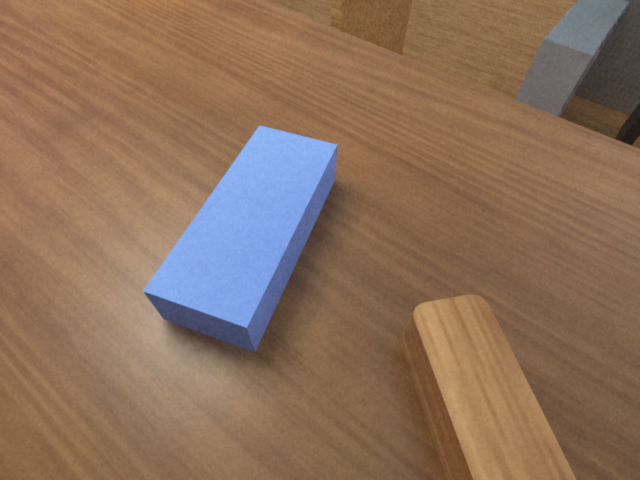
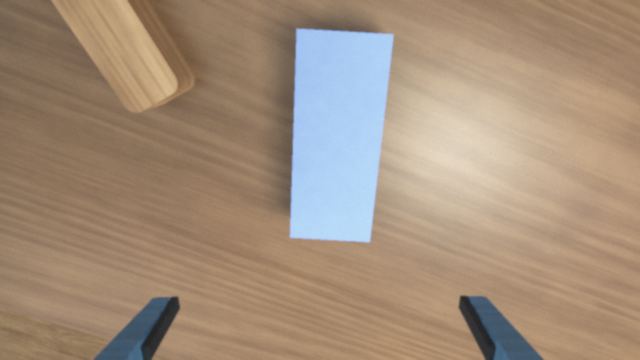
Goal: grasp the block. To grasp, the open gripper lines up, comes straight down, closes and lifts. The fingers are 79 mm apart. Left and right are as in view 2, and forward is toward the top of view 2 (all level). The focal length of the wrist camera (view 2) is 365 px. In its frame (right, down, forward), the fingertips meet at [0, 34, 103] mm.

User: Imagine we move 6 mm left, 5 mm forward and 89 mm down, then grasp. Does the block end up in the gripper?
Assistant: Yes

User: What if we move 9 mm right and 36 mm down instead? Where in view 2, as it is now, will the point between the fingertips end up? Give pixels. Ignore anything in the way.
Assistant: [345, 239]

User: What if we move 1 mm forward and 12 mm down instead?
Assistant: [319, 273]

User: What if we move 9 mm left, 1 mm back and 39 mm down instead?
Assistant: [297, 238]

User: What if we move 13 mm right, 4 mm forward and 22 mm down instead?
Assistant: [357, 249]

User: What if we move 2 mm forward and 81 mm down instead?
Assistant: [321, 191]

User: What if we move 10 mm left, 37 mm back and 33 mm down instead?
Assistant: [293, 323]

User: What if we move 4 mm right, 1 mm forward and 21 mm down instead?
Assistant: [331, 256]
